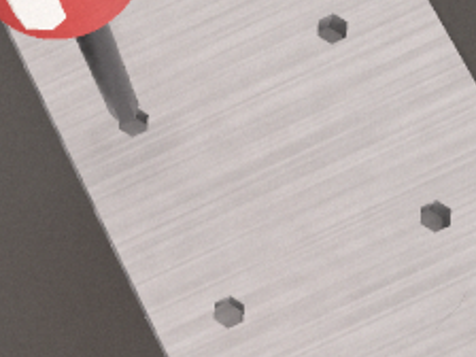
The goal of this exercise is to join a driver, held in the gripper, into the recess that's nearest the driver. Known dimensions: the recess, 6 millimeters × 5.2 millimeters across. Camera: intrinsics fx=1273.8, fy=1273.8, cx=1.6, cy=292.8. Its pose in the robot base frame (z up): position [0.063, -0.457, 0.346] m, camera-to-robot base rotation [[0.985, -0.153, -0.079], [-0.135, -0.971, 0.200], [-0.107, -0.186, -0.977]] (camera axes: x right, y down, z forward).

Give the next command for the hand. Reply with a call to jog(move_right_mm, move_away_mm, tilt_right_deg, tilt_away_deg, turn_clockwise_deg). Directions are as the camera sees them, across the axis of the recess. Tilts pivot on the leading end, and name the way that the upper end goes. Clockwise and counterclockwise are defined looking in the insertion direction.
jog(1.5, 0.6, 6, 3, -9)
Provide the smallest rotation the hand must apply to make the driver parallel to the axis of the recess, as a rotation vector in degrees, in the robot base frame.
[-2, 6, 0]
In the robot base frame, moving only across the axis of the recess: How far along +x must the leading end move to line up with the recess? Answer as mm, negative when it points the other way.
1.6
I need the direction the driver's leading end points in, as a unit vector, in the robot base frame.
[0.11, 0.03, -0.99]
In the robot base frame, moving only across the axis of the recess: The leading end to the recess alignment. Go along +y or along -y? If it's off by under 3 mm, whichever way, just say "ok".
ok
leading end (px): (124, 109)
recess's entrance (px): (133, 121)
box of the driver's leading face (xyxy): [110, 95, 138, 123]
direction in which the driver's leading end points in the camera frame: [0.21, 0.14, 0.97]
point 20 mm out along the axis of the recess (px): (132, 83)
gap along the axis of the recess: 8.6 mm
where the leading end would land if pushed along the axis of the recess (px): (125, 125)
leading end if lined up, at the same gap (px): (133, 106)
